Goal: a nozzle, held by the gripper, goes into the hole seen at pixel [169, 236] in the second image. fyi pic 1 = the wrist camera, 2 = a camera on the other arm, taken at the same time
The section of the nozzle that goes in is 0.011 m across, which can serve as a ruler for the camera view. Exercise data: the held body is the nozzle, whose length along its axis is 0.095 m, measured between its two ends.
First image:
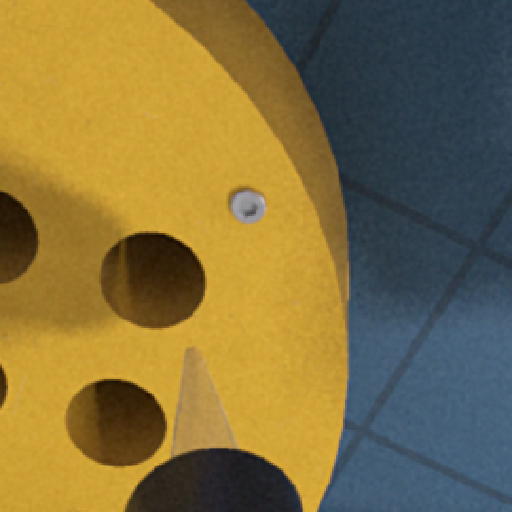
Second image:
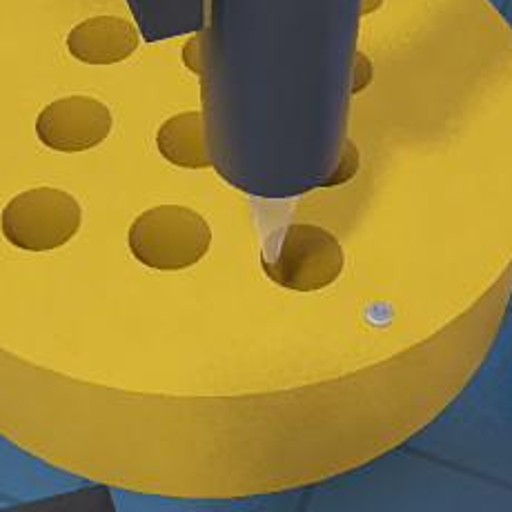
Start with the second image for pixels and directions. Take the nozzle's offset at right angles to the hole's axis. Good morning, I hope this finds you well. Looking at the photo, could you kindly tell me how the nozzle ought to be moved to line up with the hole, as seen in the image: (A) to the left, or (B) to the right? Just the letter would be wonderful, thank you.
A

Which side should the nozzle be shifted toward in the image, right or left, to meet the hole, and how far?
Left, 17.1 mm

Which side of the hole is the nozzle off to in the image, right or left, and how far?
Right, 17.1 mm

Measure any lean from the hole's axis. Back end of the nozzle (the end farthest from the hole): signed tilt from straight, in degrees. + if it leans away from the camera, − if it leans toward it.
-10°

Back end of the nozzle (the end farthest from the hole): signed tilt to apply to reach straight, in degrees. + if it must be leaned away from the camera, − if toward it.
10°

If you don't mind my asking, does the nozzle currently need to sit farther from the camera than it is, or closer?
farther
